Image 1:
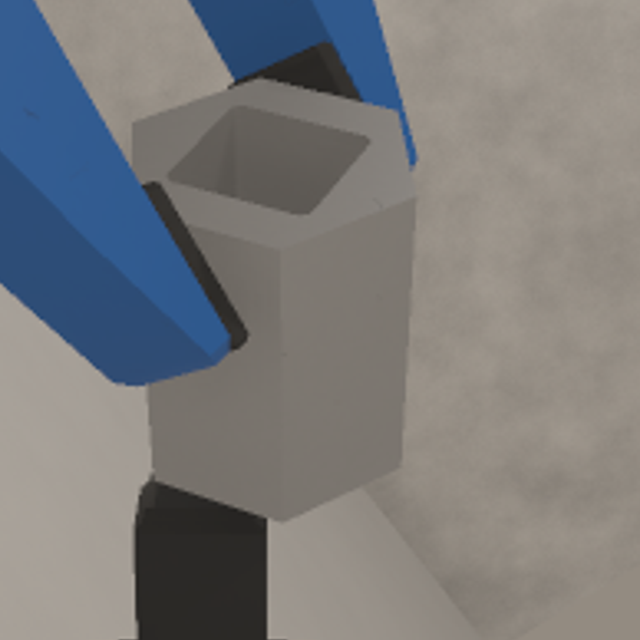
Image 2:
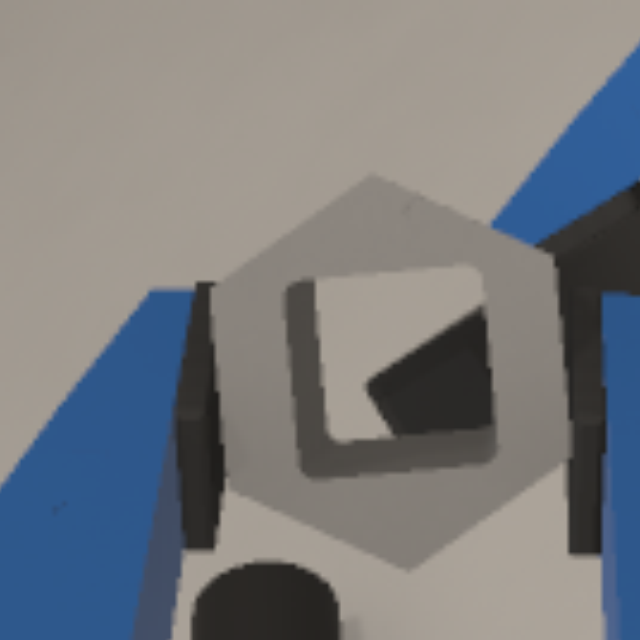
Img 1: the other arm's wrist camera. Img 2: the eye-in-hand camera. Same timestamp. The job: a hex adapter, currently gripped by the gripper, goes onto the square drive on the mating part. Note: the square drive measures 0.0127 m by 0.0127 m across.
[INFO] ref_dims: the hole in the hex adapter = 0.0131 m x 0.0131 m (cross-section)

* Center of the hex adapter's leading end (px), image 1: x=272, y=429
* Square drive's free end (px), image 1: x=201, y=490
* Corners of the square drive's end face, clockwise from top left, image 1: x=150, y=470, x=255, y=470, x=255, y=511, x=144, y=511
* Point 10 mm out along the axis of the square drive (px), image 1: x=199, y=392
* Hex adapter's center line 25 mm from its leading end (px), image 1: x=270, y=203
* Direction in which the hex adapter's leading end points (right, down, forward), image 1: [0.01, 0.71, 0.70]
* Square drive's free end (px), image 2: x=455, y=419
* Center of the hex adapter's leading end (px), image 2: x=405, y=350
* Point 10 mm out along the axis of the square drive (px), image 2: x=414, y=451
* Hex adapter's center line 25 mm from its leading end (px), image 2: x=393, y=368
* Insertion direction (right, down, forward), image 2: [0.32, -0.16, 0.93]
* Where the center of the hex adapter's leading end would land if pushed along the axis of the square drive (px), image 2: x=435, y=330
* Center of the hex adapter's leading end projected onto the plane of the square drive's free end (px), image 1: x=272, y=500

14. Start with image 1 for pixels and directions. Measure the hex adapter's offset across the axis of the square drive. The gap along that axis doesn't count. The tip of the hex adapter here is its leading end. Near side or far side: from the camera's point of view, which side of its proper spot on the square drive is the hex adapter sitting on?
Near side

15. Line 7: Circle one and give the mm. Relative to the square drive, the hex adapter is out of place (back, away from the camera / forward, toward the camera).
Forward, toward the camera, 2.7 mm

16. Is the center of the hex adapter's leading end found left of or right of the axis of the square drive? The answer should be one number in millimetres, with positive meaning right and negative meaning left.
6.9

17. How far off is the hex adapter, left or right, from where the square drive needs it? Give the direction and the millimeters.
6.9 mm right

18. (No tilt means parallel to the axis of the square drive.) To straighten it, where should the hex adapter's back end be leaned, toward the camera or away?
It should be leaned away from the camera.

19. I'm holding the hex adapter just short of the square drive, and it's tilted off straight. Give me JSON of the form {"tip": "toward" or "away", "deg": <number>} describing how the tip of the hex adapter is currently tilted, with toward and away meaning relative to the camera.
{"tip": "away", "deg": 20}

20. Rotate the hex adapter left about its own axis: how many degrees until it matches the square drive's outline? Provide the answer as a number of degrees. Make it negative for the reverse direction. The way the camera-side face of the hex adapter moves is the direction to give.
-27

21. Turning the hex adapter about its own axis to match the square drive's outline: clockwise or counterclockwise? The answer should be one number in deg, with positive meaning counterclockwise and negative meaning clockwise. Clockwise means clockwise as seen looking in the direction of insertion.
27
